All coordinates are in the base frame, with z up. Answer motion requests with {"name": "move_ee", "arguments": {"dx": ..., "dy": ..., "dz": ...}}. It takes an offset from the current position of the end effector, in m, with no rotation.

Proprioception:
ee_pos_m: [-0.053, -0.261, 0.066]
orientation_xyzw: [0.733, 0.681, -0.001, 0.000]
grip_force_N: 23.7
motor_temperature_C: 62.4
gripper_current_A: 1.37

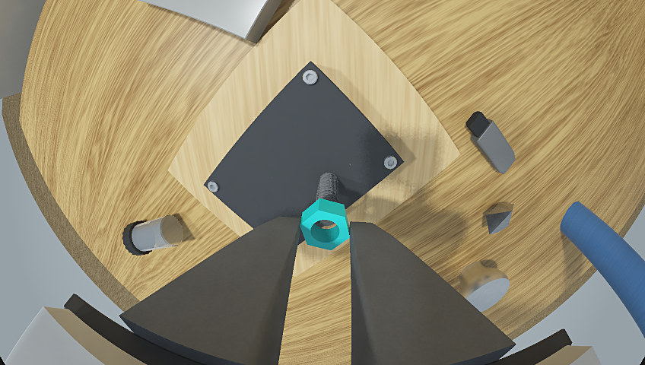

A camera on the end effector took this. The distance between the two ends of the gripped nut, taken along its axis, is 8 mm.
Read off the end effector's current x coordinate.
-0.053 m
